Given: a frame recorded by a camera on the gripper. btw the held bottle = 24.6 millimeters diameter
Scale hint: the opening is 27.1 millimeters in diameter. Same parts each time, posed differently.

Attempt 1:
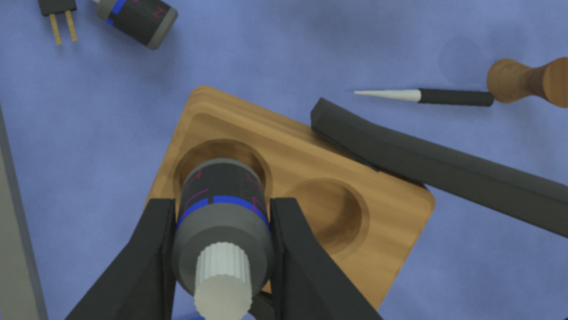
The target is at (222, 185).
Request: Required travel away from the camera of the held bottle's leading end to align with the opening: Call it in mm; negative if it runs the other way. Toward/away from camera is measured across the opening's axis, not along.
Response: -1
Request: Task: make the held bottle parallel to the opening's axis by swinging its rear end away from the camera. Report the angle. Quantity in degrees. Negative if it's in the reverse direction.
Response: 0
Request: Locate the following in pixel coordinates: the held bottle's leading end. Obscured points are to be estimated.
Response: (222, 193)

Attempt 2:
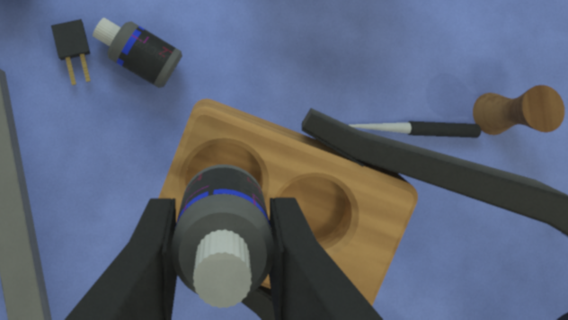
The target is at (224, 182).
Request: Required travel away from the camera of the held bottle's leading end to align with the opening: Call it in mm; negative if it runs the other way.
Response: 0
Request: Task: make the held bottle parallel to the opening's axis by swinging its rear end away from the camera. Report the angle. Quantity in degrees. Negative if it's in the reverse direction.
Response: 0
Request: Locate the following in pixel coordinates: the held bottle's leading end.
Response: (223, 202)

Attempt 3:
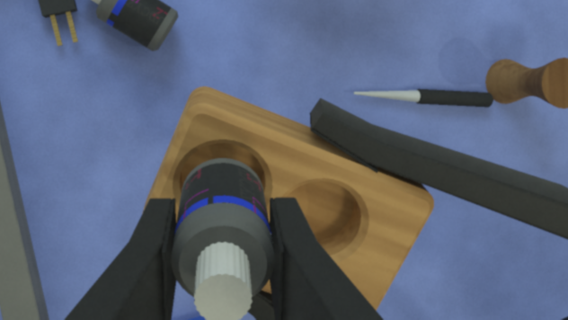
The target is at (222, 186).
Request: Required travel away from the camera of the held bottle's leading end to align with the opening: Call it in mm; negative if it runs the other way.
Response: 0
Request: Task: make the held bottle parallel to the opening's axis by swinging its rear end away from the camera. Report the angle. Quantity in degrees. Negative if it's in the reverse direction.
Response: 0
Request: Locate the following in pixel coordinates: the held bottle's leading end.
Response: (222, 193)

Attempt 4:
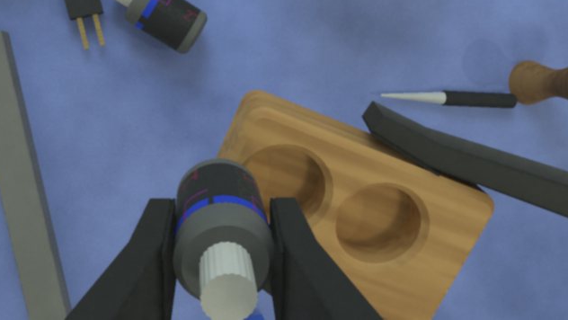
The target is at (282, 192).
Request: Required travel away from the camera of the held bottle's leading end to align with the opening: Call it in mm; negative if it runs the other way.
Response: 3
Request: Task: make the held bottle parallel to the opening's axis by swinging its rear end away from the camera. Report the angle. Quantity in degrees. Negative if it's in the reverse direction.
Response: 0
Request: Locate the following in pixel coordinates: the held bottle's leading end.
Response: (217, 193)

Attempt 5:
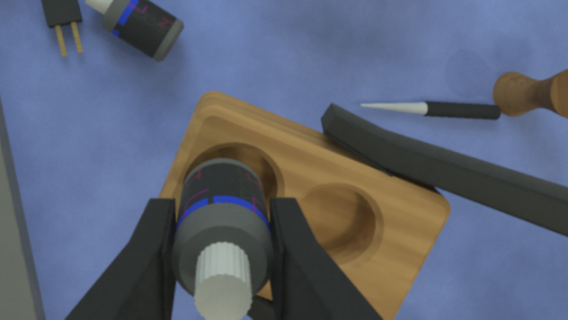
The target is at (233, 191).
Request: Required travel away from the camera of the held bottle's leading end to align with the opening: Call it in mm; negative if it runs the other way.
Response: 0
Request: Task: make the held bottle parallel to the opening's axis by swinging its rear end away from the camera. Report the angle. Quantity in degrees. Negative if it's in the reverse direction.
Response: -3
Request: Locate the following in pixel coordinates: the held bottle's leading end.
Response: (222, 193)

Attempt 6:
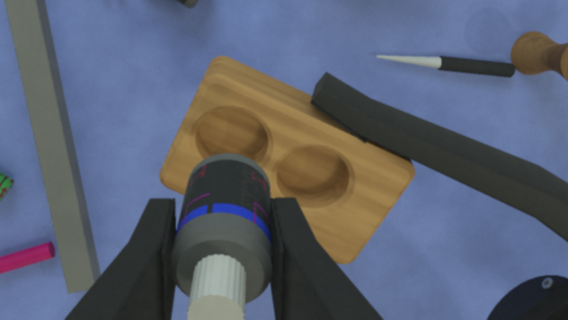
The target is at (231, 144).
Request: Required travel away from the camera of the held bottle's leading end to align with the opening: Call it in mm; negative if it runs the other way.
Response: 6
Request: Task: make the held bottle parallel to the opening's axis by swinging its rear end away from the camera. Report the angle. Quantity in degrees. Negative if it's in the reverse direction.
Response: -1
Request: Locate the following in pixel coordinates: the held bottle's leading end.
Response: (229, 185)

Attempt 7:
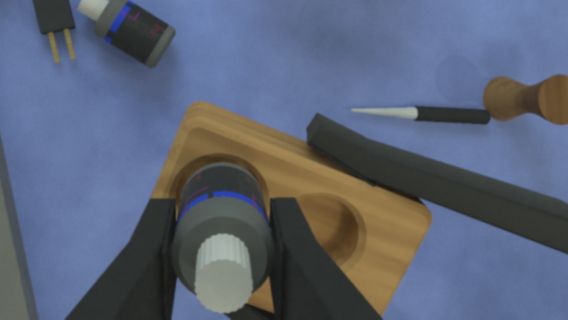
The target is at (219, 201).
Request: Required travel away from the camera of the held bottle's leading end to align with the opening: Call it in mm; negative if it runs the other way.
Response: 2
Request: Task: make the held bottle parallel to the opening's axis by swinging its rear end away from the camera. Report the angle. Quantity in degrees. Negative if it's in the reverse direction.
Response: 3
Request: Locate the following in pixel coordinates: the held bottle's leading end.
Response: (222, 199)

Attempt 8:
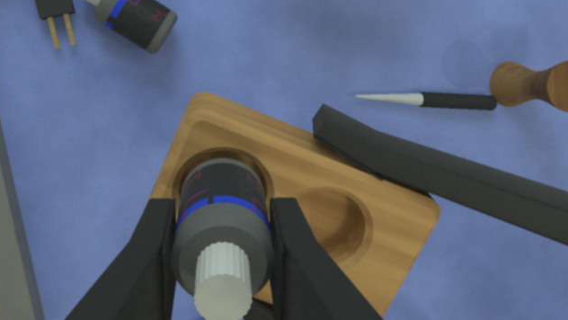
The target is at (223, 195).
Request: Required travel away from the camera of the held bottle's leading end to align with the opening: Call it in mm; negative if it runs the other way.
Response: 1
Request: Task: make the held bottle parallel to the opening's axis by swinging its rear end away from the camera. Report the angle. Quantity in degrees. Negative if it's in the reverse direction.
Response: 0
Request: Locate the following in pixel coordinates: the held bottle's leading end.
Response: (222, 193)
